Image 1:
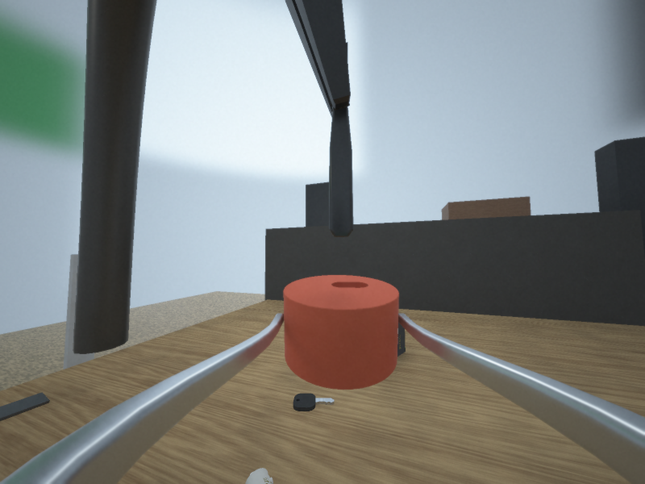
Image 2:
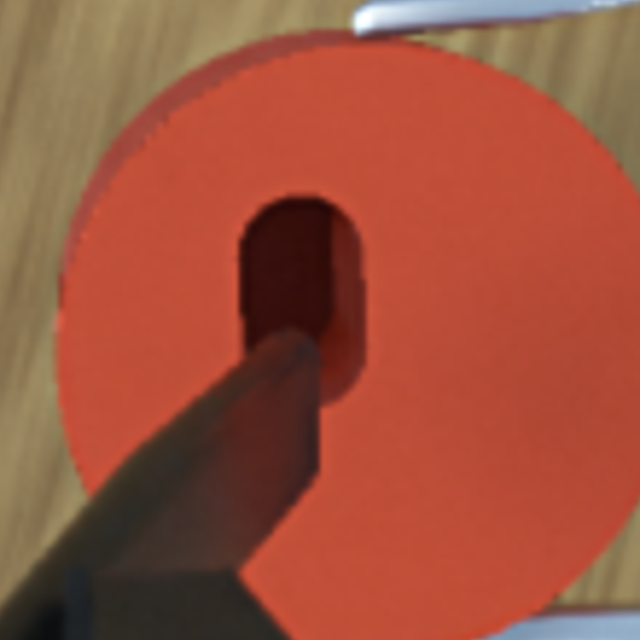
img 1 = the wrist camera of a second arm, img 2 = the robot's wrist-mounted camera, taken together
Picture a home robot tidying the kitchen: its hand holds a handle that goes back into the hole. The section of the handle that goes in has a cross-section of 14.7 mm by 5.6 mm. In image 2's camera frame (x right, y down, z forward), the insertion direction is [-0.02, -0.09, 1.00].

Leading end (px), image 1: [341, 236]
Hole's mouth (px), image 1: [349, 284]
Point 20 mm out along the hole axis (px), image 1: [349, 251]
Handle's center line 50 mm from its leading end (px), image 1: [340, 159]
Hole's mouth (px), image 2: [302, 303]
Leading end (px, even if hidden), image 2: [297, 403]
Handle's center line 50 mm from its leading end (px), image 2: [174, 528]
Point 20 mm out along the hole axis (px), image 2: [321, 332]
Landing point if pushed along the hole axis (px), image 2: [274, 354]
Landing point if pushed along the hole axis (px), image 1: [341, 283]
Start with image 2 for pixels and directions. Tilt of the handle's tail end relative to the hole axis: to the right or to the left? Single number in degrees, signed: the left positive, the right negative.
+15
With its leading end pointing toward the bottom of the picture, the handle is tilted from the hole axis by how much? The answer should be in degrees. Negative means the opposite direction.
-1
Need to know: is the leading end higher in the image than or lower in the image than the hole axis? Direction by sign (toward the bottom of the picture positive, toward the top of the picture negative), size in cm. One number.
+0.52
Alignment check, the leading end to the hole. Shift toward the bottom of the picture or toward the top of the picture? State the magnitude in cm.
Up, 0.52 cm
